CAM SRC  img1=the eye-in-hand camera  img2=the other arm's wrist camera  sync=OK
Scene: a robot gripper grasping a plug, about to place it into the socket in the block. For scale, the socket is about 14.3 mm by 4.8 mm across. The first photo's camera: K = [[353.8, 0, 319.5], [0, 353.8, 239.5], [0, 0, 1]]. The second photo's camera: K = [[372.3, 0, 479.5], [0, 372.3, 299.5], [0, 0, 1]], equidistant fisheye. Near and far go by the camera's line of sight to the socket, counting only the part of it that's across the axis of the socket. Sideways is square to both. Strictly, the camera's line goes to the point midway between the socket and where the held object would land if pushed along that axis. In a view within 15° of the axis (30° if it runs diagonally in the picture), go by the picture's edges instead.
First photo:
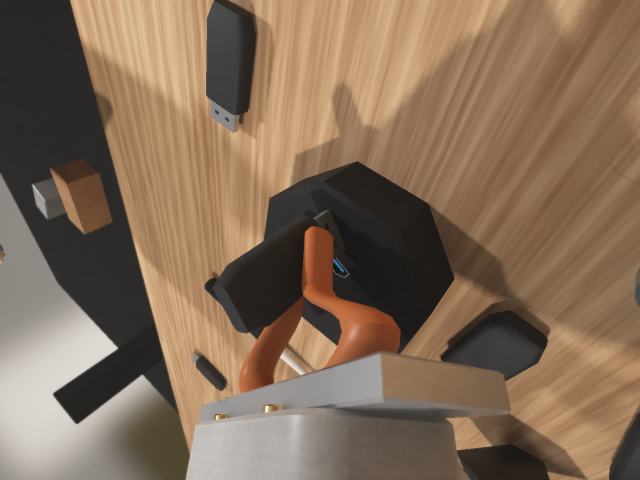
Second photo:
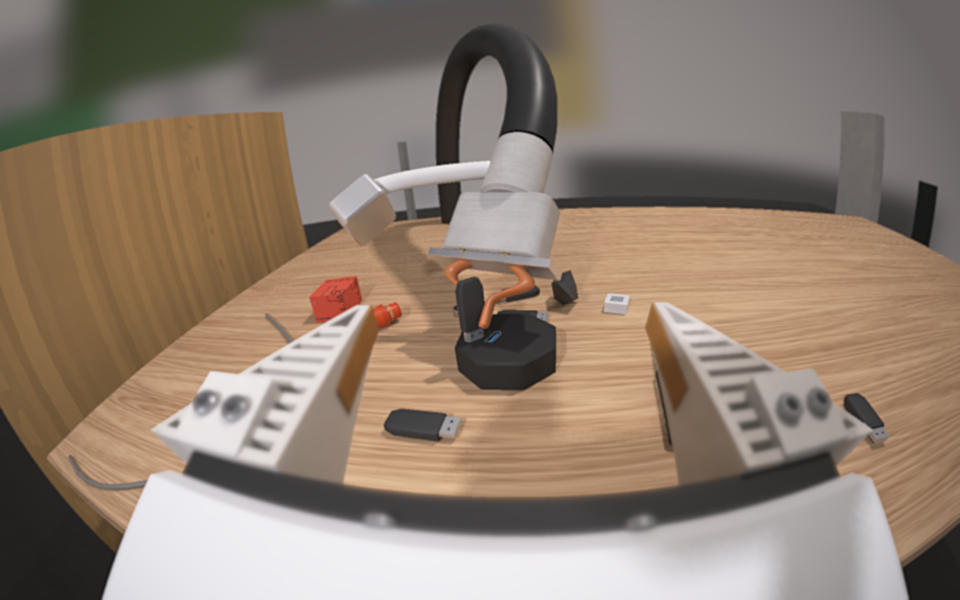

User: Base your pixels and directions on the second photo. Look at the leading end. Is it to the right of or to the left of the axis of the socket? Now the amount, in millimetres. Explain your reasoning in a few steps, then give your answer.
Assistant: Leading end at (475, 338), socket at (493, 336)
Gap along the axis ≈ 0.1 mm
Pushed straight in, it lands at (475, 338)
Its miss has a component of 18.7 px to the left
Scale that way ≈ 1.46 px/mm
Offset = 18.7 / 1.46 = 12.8 mm
Answer: Left, 12.8 mm
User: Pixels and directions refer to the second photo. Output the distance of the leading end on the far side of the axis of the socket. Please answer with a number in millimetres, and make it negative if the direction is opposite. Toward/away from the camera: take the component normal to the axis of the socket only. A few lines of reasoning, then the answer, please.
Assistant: The second photo: leading end at (475, 338), socket at (493, 336)
The first photo: leading end at (333, 230), socket at (331, 260)
Let g be the gap along the axis, d the offset away from the second photo's camera, and s the offset to the right in the second photo
s ≈ -12.8 mm
In the second photo it looks -0.1 mm out along the axis: 0.86 g + 0.5 d + 0.01 s = -0.1
In the first photo it looks -7.0 mm across the axis (down is positive): 0.84 d + 0.54 s = -7.0
Solving: g = 0.1 mm, d = -0.1 mm
Answer: -0.1
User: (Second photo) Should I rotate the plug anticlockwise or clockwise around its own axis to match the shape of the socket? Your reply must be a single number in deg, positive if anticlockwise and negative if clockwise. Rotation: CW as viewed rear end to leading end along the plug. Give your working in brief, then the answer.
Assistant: Across its leading end, its midline runs from (466, 342) to (483, 335)
Matched to the socket, that would run from (469, 343) to (480, 333)
So it's rolled about 24° clockwise
Answer: 24
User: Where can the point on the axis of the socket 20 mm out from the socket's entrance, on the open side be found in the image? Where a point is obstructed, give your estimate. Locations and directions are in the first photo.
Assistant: (293, 292)
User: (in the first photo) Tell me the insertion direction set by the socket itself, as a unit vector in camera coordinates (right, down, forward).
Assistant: [0.60, -0.47, 0.65]
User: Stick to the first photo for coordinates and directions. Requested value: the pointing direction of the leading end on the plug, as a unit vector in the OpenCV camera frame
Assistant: [0.60, -0.47, 0.65]
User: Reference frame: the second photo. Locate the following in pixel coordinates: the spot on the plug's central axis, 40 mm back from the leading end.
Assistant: (468, 284)
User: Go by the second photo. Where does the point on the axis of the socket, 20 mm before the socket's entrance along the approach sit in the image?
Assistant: (491, 310)
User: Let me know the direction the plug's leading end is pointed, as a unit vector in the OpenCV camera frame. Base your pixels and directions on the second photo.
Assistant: [0.10, 0.91, 0.41]
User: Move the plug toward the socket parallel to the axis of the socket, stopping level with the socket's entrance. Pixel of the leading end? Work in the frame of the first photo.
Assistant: (333, 229)
